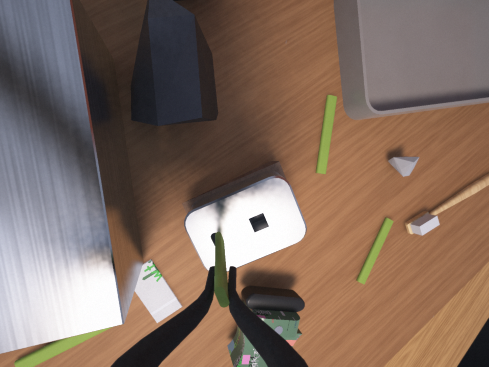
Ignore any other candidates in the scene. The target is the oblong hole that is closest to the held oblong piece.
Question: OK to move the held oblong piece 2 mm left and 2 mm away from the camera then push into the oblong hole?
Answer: Not yet. Swing the held oblong piece's back end 3° left and 3° away from the camera, pivoting on its tip. Turn it 3° counterclockwise, as seen from its back end. Then make that move, and push it straight in.
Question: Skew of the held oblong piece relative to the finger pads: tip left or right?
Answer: Left
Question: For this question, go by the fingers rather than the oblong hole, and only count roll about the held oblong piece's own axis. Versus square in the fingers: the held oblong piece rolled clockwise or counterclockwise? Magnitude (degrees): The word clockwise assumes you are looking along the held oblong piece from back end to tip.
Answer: Counterclockwise, 20°
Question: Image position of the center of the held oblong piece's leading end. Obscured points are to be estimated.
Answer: (219, 238)
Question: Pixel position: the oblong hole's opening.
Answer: (216, 240)
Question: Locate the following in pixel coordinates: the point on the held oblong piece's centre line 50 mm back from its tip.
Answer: (221, 281)
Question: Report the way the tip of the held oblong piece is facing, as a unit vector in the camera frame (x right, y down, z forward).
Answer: [-0.09, -0.14, 0.99]
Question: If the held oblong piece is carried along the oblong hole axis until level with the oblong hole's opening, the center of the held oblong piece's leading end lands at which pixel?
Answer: (219, 238)
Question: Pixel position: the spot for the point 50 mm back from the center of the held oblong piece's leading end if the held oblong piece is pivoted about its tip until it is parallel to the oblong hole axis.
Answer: (213, 286)
